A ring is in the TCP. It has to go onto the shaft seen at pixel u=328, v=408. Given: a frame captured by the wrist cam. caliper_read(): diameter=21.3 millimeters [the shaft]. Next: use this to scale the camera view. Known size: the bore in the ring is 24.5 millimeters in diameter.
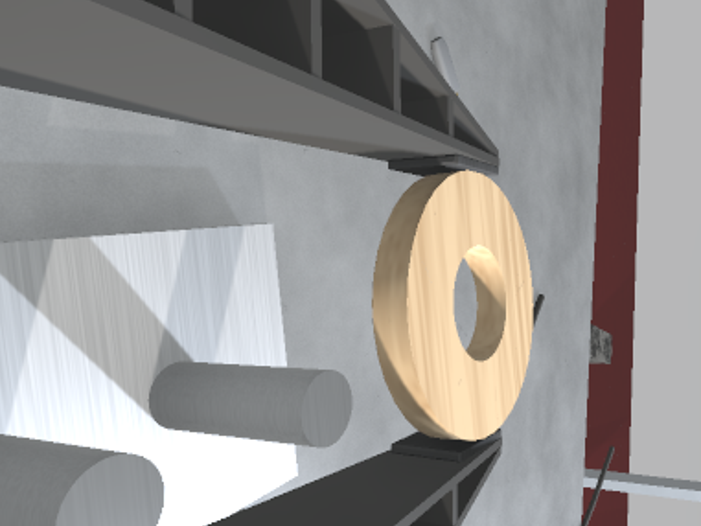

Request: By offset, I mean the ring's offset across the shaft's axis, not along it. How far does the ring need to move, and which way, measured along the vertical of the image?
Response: 26.7 mm toward the bottom

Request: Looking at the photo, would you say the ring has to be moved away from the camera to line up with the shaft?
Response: Yes

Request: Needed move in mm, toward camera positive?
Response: -25.1 mm
